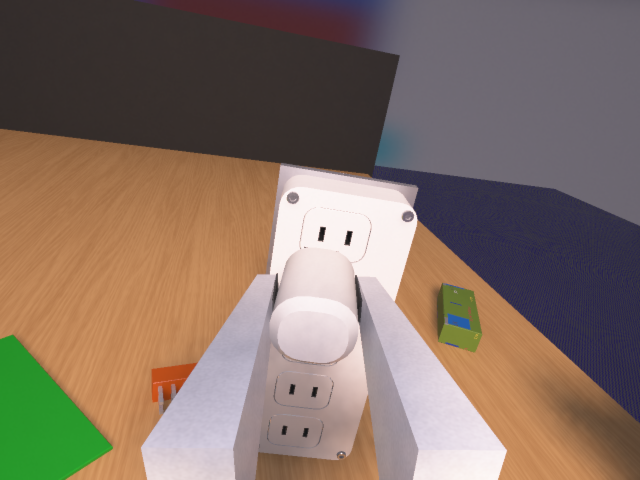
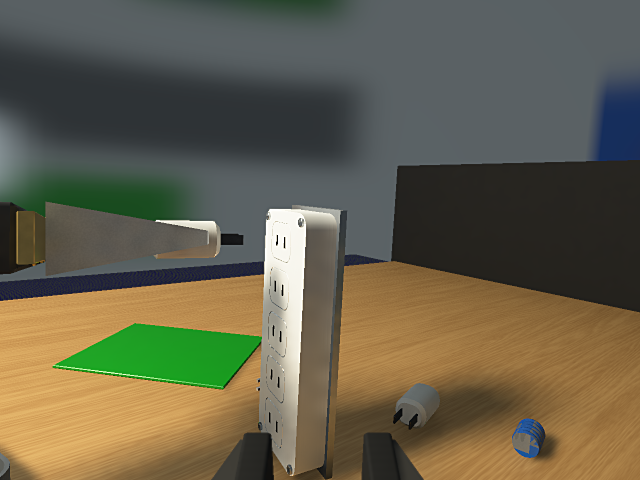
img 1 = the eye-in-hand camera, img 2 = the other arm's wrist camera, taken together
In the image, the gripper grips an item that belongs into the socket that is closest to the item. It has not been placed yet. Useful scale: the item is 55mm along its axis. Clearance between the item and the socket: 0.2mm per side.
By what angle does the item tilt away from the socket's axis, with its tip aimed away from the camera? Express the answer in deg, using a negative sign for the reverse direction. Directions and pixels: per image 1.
1.0
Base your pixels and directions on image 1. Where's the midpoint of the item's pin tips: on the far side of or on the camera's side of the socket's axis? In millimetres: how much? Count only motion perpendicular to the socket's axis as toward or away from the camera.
camera's side, 2.9 mm
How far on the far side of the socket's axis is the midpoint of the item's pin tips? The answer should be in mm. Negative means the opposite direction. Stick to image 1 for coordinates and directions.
-2.9
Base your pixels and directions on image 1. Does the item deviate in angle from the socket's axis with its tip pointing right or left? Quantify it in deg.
right, 3.4 degrees
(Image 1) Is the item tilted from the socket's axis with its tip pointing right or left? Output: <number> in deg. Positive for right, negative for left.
3.4
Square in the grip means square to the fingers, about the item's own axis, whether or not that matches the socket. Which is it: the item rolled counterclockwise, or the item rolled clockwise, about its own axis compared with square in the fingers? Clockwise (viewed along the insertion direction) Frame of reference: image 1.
clockwise
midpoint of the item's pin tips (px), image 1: (320, 255)
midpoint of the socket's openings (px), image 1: (335, 236)
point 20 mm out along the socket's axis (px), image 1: (337, 254)
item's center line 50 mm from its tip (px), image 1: (313, 328)
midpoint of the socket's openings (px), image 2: (280, 241)
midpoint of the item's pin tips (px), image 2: (240, 239)
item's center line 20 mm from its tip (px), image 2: (210, 239)
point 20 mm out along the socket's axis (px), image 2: (252, 241)
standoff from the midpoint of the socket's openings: 25.2 mm
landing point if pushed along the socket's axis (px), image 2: (276, 238)
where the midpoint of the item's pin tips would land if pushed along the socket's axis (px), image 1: (319, 231)
